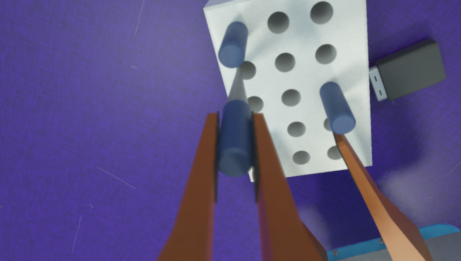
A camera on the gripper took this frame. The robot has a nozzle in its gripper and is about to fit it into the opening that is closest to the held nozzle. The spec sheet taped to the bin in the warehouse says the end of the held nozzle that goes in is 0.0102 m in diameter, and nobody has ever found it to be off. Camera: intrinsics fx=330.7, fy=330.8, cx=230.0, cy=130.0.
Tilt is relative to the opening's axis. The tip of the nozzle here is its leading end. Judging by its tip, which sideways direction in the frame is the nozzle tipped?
Left
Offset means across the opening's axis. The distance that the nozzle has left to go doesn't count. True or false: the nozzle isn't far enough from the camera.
True
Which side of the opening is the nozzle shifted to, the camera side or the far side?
The camera side, 1.2 mm.
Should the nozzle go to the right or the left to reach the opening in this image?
The right
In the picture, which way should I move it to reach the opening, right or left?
right
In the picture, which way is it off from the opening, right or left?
left
